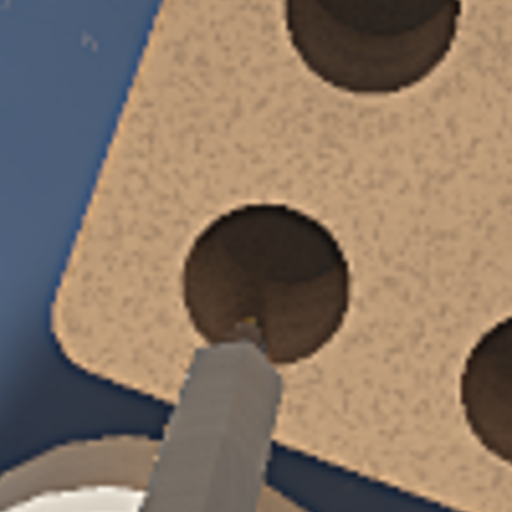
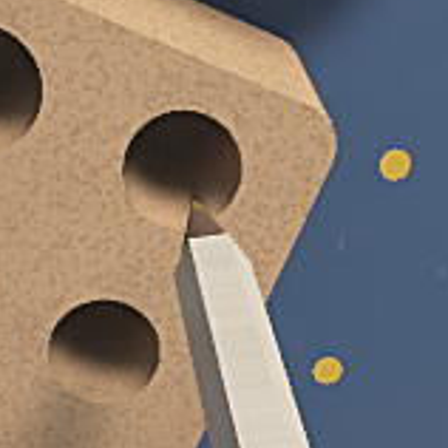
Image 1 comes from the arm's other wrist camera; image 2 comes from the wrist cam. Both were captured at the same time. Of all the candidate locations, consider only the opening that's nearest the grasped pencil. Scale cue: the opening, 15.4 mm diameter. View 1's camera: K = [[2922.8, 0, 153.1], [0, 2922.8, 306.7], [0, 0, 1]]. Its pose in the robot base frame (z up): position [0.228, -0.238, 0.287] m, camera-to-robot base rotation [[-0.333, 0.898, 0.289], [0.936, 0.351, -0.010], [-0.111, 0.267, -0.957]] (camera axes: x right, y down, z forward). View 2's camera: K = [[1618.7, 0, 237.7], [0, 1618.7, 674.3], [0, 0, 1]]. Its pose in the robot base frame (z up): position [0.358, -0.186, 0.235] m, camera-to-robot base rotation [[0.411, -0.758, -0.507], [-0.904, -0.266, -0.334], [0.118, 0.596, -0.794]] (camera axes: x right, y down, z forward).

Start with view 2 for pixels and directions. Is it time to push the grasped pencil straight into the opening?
Yes. It's lined up and straight, so slide it straight in.

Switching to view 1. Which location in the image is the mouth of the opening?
(266, 286)

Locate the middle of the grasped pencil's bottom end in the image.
(251, 321)

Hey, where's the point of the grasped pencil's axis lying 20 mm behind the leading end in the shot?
(231, 389)

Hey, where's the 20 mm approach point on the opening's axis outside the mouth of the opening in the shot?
(248, 347)

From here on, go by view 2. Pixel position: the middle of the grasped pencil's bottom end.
(194, 204)

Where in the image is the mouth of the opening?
(182, 170)

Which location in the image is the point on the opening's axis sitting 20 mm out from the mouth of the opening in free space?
(197, 229)

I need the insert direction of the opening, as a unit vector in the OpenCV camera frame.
[-0.12, -0.60, 0.79]

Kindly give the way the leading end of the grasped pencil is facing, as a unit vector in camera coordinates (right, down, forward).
[-0.12, -0.59, 0.80]

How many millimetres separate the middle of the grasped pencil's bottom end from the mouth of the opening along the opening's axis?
11.7 mm

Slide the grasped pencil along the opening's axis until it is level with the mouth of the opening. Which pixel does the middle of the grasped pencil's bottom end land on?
(186, 170)

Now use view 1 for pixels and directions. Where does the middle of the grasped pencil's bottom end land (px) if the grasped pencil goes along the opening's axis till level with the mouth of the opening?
(261, 286)
